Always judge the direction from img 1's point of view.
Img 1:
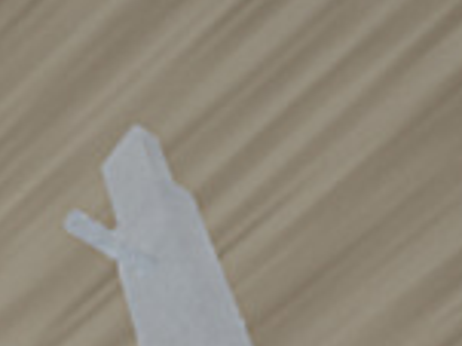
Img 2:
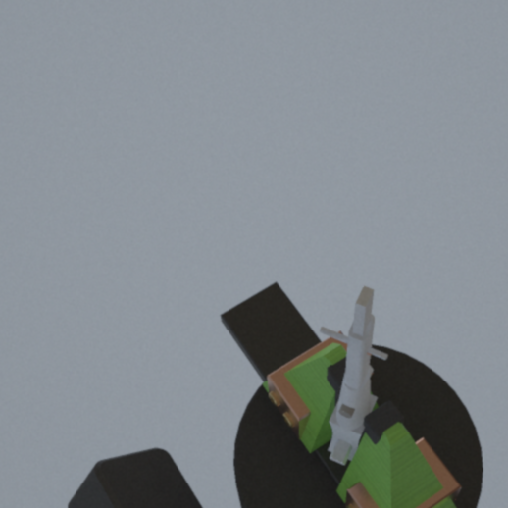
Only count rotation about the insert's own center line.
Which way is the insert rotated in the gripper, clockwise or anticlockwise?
clockwise
